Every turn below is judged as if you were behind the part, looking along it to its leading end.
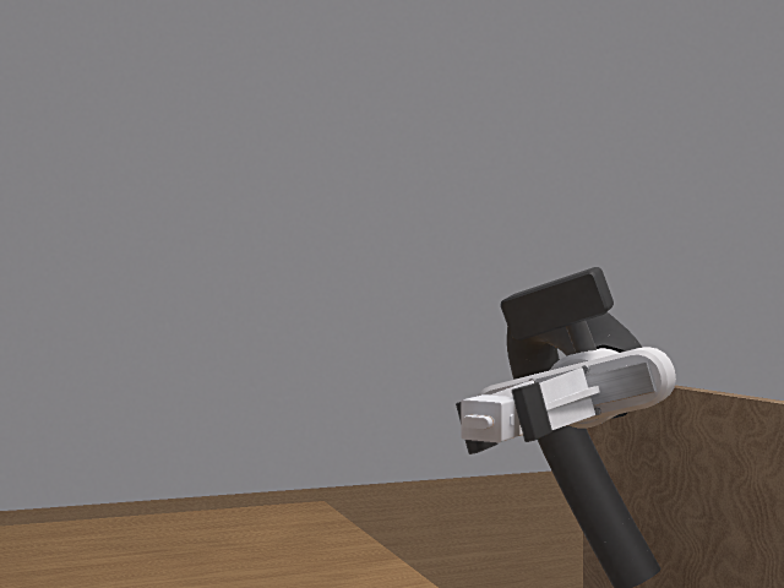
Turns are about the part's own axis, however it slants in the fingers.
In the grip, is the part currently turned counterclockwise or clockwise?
Counterclockwise
